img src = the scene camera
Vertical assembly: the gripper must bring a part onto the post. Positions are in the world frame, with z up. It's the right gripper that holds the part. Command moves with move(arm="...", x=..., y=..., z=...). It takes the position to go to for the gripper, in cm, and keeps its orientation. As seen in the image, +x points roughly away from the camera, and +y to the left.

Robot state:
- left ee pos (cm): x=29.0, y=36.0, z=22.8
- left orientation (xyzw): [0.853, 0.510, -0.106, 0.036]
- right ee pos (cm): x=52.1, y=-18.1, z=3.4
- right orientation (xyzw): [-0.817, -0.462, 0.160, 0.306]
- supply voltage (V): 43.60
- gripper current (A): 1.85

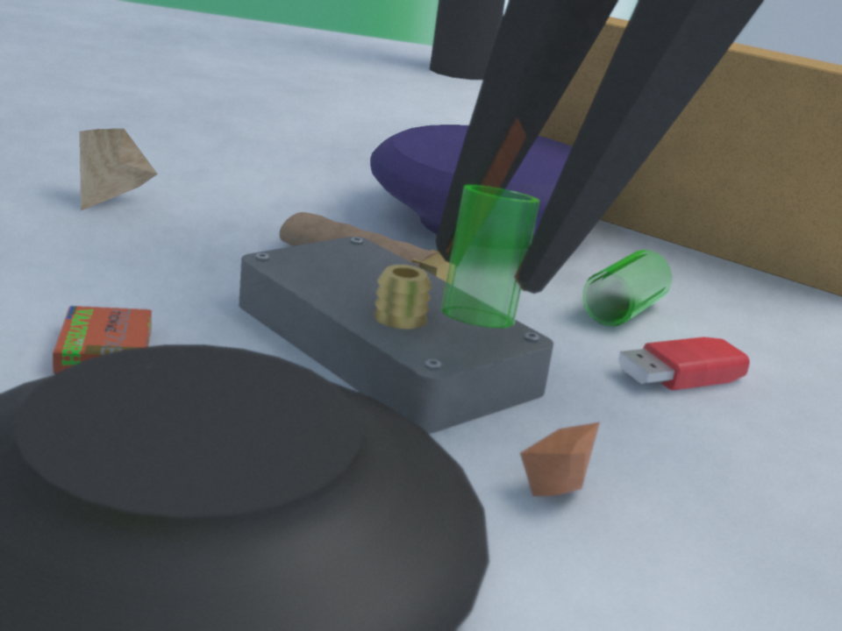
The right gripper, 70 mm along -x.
move(arm="right", x=45.1, y=-18.1, z=3.4)
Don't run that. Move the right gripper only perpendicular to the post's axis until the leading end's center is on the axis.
move(arm="right", x=54.8, y=-16.3, z=3.4)
